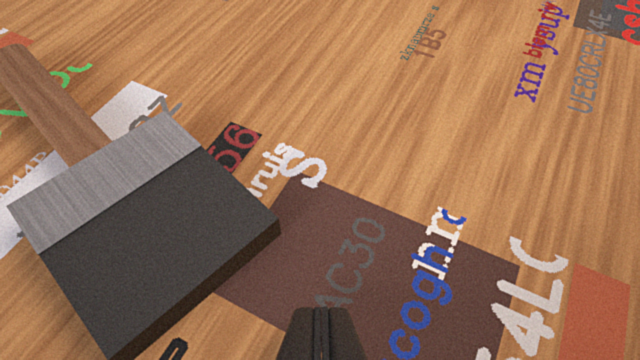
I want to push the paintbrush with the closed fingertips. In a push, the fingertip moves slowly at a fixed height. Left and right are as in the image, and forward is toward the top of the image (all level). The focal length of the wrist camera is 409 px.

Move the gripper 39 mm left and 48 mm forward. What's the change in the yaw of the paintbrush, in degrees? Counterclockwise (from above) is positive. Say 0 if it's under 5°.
10

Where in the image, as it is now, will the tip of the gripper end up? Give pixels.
(218, 183)
